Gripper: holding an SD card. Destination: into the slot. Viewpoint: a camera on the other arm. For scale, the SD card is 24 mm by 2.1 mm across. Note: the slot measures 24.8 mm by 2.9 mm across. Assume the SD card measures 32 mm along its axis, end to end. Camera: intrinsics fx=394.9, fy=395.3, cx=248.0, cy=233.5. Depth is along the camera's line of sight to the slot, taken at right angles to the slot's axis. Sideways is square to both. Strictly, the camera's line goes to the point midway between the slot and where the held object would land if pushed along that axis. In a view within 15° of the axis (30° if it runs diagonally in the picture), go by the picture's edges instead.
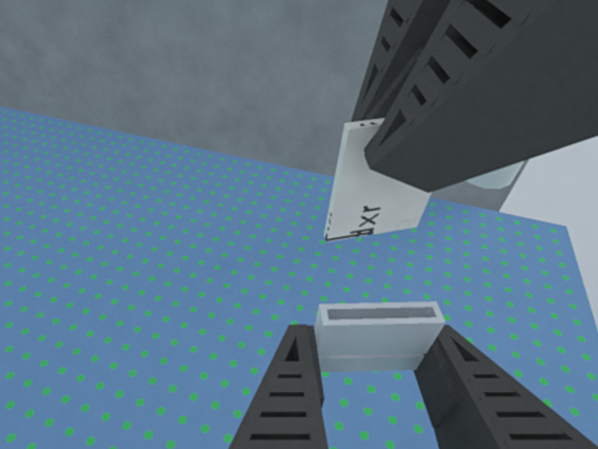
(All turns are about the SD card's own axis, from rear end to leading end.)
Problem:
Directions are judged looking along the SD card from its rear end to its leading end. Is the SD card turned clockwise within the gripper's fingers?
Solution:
No
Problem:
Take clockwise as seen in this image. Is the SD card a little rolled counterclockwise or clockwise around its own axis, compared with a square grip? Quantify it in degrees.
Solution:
Counterclockwise, 10 degrees
